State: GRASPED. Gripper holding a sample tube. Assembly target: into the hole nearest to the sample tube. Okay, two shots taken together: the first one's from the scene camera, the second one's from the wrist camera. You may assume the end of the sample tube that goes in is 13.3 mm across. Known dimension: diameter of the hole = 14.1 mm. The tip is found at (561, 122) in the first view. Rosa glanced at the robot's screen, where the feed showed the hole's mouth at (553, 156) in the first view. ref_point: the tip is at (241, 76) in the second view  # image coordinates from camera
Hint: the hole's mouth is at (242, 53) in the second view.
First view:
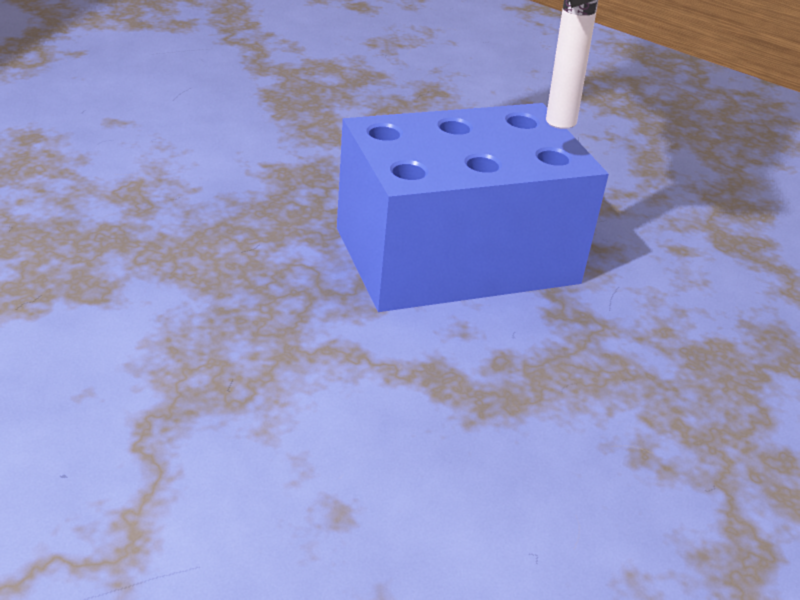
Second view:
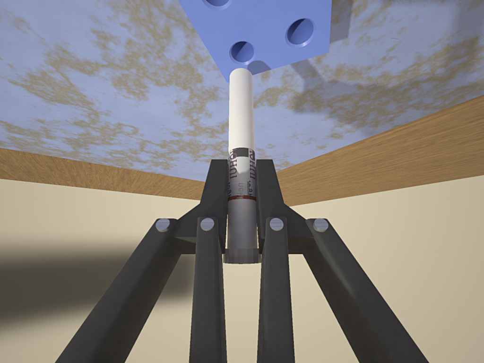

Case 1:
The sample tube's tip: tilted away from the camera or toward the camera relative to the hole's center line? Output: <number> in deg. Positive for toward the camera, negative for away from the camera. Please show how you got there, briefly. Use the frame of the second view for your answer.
If it were straight, the sample tube would be seen about 46° from end-on
It's seen about 44° from end-on
Its tail end leans 46 - 44 = 2° toward the camera, so its tip points away from the camera
Answer: -2
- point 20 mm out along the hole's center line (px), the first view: (562, 115)
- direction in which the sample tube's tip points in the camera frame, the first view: [-0.05, 0.79, 0.61]
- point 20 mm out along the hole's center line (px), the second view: (242, 80)
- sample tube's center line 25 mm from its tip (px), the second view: (241, 112)
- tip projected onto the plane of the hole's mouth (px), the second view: (241, 53)
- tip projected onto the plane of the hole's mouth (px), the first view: (553, 157)
